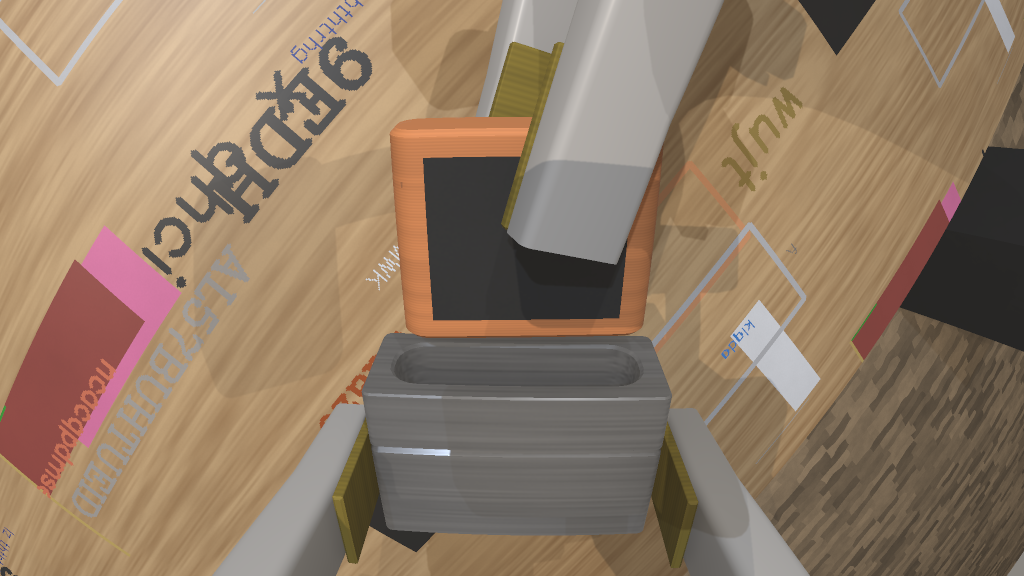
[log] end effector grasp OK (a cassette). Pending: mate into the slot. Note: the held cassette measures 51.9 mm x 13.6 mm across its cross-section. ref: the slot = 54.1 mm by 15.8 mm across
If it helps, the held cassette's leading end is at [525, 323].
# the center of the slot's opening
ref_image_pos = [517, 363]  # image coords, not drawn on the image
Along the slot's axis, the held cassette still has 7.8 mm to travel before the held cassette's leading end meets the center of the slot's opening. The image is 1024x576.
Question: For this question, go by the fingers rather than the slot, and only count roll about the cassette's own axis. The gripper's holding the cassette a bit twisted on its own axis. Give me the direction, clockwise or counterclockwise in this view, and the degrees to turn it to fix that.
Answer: Counterclockwise, 18°
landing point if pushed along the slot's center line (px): [524, 353]
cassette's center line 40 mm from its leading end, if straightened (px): [528, 139]
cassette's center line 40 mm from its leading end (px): [527, 141]
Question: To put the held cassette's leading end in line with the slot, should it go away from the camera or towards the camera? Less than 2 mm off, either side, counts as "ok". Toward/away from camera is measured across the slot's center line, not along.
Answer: towards
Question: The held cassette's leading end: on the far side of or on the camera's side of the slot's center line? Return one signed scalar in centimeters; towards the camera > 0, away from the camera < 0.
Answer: -0.43
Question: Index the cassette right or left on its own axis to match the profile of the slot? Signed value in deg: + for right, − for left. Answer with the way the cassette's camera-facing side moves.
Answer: -2
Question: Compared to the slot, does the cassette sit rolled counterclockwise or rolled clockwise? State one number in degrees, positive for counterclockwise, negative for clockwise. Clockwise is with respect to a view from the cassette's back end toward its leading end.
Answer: +2
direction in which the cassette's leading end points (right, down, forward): [0.00, 0.88, 0.47]
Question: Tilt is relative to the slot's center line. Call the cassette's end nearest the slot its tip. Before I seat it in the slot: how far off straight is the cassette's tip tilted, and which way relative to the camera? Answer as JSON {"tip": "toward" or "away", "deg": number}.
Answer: {"tip": "away", "deg": 3}
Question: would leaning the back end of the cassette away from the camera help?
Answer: yes
